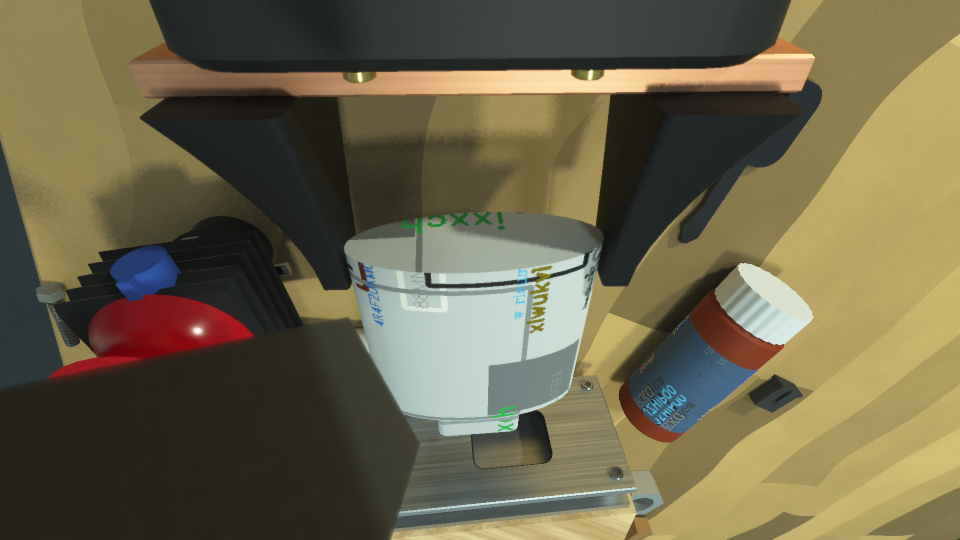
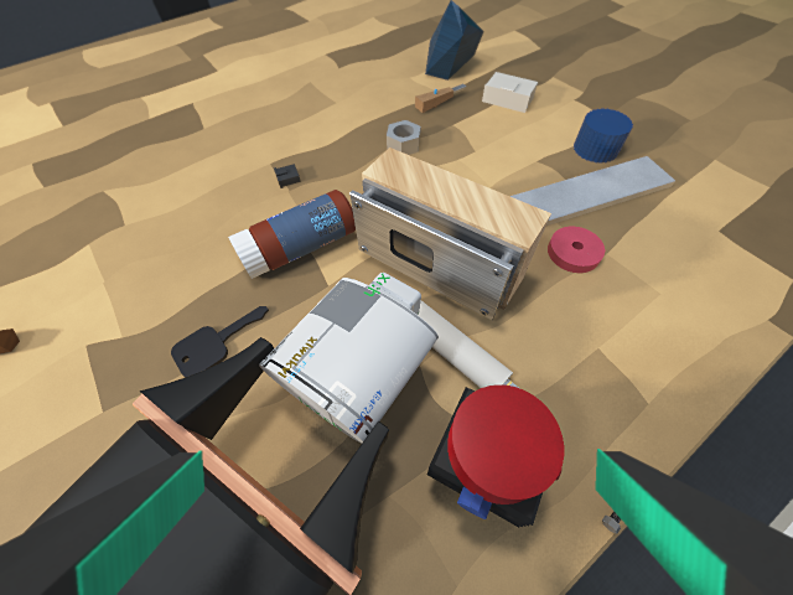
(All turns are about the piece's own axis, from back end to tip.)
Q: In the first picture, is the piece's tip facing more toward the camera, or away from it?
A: away
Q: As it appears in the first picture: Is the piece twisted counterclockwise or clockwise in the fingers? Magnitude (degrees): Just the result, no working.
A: counterclockwise, 4°
